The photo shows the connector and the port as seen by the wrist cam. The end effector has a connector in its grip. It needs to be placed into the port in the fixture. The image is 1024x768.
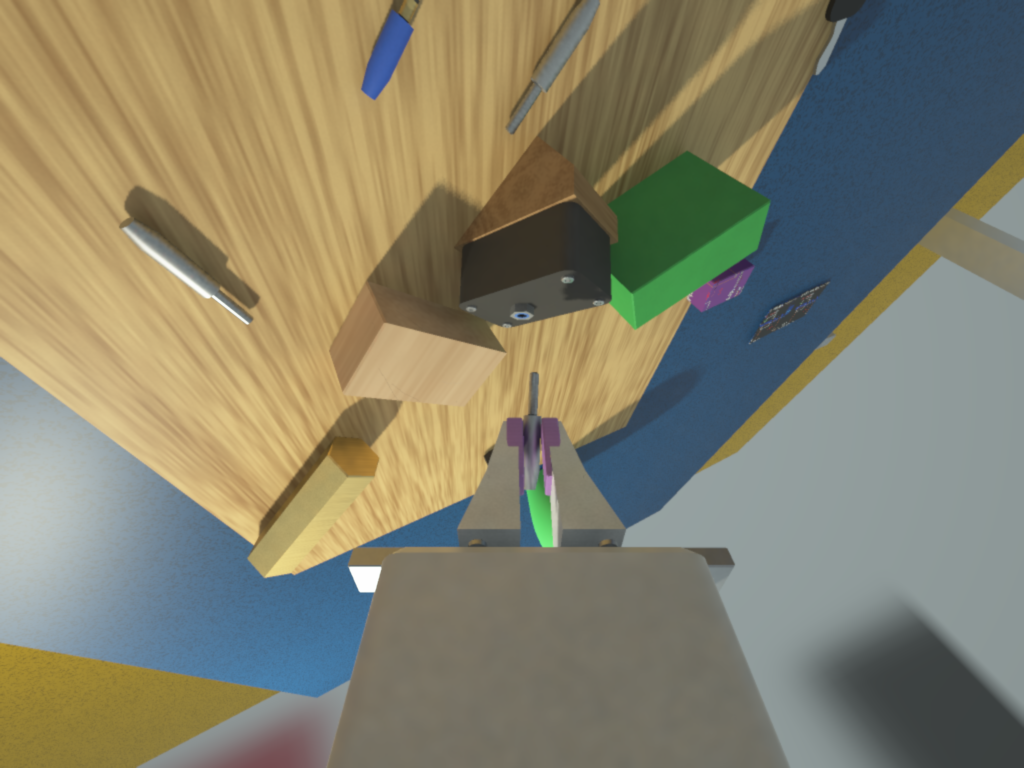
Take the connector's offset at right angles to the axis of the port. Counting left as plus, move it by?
5.7 mm
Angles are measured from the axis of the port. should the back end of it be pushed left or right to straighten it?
right
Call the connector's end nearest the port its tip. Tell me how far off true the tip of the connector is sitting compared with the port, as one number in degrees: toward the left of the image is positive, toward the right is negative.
-2°
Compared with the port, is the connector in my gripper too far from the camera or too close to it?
It's too close to the camera.
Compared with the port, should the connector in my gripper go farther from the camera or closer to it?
It should go farther from the camera.
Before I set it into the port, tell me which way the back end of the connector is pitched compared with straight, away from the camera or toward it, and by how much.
Away from the camera by 4°
